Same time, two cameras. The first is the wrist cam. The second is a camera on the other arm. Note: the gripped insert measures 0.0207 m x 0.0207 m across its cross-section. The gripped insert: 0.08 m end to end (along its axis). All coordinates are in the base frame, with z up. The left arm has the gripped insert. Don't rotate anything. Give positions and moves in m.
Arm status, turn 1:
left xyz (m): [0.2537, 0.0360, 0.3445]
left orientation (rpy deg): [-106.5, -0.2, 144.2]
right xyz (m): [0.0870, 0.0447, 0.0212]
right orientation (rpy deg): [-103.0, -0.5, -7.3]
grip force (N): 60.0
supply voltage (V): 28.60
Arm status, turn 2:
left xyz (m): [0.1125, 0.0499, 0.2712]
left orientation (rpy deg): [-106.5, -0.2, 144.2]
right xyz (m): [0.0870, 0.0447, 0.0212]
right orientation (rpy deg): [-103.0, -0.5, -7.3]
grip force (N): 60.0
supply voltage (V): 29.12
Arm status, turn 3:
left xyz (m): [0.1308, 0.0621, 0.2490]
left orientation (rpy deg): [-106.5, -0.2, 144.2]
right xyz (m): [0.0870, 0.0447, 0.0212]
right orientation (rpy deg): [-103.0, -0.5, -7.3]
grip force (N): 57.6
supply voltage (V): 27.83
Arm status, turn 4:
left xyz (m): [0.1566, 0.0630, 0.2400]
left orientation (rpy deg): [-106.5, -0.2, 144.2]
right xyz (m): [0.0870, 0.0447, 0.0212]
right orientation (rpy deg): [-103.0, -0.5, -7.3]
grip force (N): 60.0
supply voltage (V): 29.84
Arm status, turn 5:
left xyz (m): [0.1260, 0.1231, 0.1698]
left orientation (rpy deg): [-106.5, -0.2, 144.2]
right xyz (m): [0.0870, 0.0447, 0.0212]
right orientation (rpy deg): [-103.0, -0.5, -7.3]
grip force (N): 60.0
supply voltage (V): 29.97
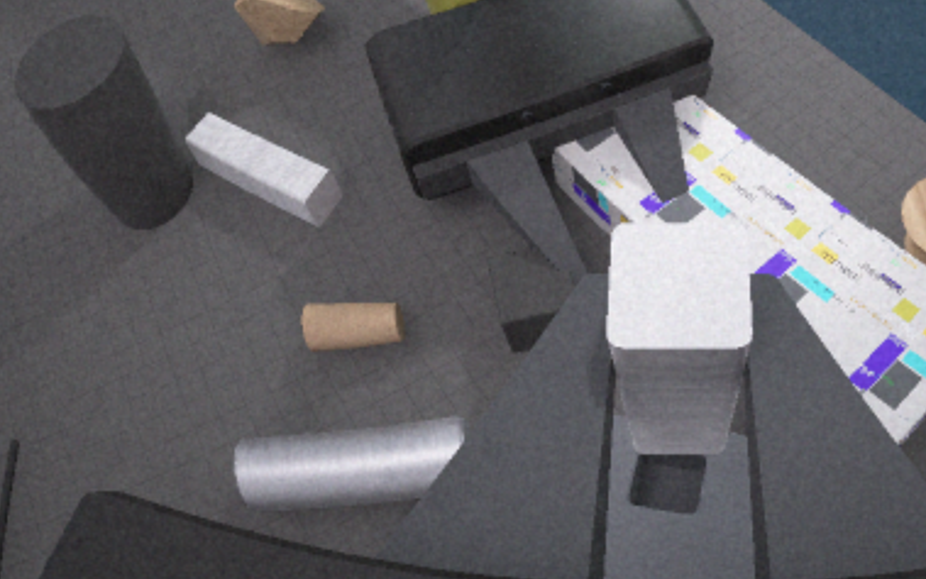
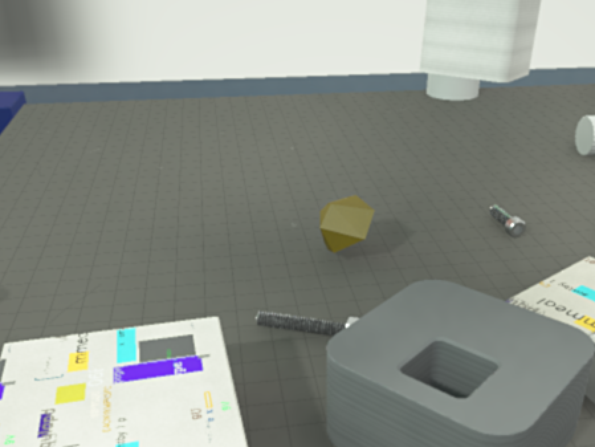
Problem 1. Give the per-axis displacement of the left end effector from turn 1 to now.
[-0.1277, 0.0871, -0.1747]
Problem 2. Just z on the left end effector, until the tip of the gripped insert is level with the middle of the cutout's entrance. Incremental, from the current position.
[0.0000, 0.0000, -0.0792]
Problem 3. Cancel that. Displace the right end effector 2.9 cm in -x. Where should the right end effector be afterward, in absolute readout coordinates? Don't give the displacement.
[0.0580, 0.0447, 0.0212]
